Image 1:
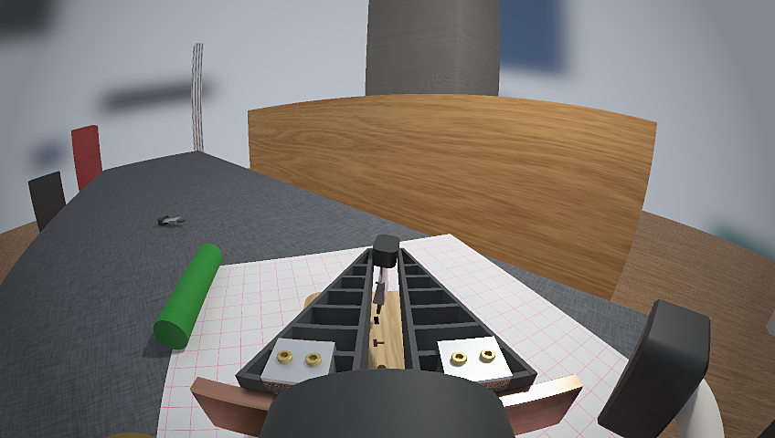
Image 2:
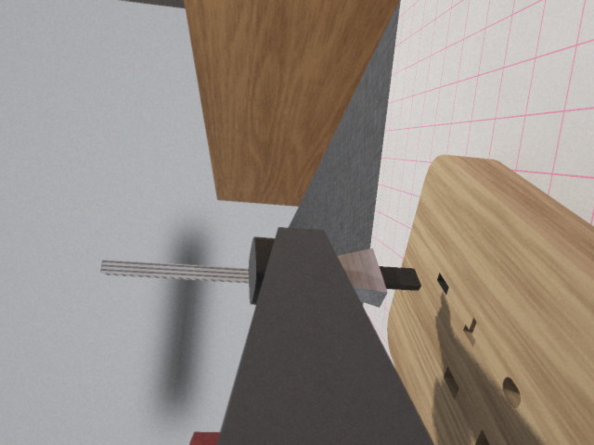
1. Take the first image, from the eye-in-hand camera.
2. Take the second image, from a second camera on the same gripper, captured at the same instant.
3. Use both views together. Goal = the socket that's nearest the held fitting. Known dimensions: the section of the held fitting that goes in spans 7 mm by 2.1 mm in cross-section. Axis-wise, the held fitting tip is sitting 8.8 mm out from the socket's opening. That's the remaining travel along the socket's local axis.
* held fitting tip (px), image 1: (378, 310)
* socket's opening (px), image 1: (376, 320)
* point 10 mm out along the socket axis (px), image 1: (376, 308)
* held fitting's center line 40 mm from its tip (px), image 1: (385, 257)
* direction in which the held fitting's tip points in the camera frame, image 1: [-0.10, 0.90, 0.42]
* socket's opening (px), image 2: (442, 283)
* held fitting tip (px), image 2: (416, 279)
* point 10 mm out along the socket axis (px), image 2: (411, 281)
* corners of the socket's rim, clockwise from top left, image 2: (439, 272), (449, 287), (446, 295), (436, 280)
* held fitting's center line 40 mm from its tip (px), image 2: (285, 271)
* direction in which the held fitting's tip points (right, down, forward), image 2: [0.97, 0.08, 0.22]
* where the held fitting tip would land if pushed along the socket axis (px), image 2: (444, 281)
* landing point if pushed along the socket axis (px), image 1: (378, 321)
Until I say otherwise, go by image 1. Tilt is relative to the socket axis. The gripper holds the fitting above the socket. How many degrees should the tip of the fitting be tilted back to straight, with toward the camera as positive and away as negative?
+4.8°
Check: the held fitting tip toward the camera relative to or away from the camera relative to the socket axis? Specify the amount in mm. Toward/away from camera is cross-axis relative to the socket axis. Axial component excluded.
toward, 0.6 mm
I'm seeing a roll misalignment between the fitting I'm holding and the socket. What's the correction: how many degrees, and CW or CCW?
14.7° CCW
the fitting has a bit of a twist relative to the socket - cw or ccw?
cw
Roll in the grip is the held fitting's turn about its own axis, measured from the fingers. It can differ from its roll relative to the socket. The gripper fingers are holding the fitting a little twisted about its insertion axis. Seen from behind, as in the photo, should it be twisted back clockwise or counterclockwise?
Counterclockwise
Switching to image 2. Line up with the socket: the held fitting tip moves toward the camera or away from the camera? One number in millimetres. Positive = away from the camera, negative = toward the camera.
1.4
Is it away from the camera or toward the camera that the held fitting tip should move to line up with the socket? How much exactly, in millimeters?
away, 1.4 mm
